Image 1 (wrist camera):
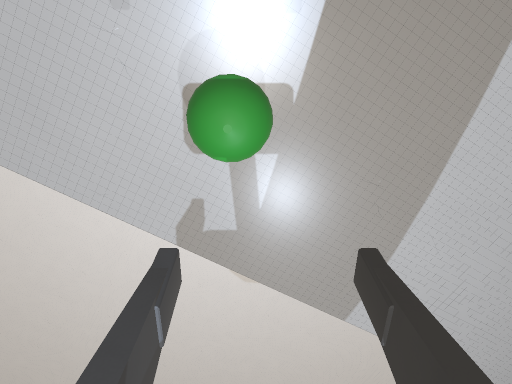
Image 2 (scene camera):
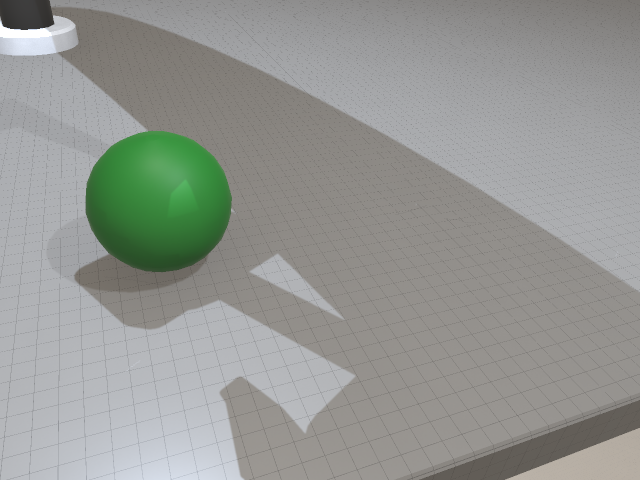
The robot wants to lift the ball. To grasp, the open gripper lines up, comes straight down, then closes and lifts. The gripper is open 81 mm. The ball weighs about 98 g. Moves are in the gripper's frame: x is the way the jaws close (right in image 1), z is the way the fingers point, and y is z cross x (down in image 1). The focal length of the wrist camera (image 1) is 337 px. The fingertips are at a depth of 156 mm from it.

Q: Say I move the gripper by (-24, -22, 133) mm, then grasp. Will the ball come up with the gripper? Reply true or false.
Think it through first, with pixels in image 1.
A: Open fingertips: (179, 142) and (280, 142)
Their height above the table: 40 mm
Way in: clear.
The fingers overlap it by 27 mm from their tips.
Width at the pads: 63 mm
Once gripped, the pads press on it about 20° from head-on.
Weight: about 98 g
Center of mass: (230, 119), 17 mm horizontally from the middle of where it's gripped
The pads can hold that.
Answer: true
